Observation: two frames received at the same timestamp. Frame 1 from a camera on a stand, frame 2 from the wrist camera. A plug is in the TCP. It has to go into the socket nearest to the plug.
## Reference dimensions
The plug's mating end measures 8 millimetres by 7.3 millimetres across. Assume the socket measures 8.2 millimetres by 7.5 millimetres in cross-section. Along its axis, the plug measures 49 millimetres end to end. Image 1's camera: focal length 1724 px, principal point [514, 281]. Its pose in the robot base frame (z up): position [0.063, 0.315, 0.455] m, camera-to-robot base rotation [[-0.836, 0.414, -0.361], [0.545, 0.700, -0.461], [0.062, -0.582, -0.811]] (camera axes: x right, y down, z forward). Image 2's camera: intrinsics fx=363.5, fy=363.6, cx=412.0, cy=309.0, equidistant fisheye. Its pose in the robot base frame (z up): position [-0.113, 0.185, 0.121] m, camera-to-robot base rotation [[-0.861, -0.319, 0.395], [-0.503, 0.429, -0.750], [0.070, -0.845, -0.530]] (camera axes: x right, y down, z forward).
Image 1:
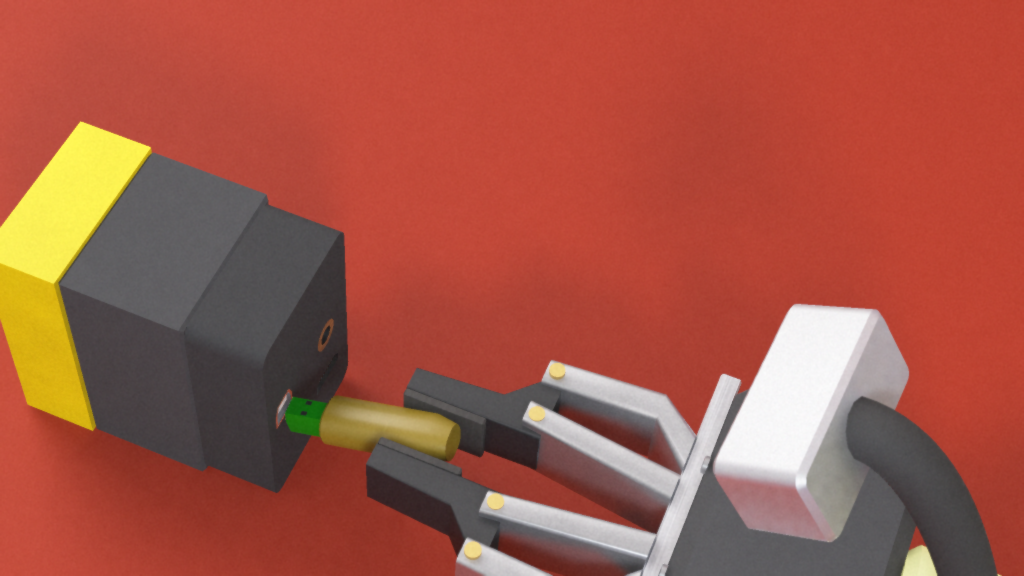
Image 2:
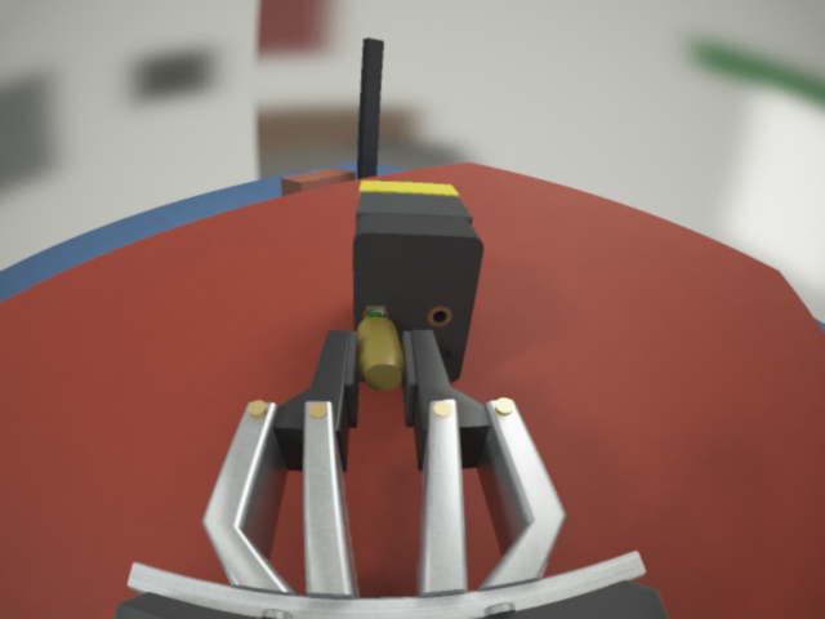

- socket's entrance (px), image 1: [283, 406]
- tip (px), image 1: [292, 412]
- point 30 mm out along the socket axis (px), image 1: [381, 445]
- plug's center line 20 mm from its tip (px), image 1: [355, 424]
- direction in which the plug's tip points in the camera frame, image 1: [-0.93, -0.14, 0.35]
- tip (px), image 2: [375, 320]
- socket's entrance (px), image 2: [375, 315]
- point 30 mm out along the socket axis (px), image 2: [375, 363]
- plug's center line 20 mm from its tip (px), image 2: [377, 338]
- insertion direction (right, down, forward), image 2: [-0.07, -0.53, 0.84]
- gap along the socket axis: 2.6 mm
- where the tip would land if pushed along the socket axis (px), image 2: [375, 316]
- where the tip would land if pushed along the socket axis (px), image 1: [283, 408]
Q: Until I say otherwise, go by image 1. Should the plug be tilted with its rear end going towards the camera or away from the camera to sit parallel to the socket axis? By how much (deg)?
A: 12° away
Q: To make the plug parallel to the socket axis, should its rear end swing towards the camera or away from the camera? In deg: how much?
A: 12° away
